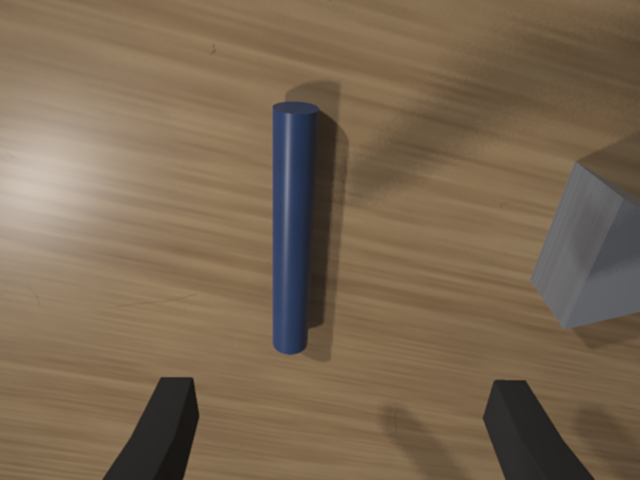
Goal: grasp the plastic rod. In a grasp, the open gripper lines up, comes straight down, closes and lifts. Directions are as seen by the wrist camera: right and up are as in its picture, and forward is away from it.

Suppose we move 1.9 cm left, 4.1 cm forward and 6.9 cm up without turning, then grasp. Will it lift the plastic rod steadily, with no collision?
Yes.
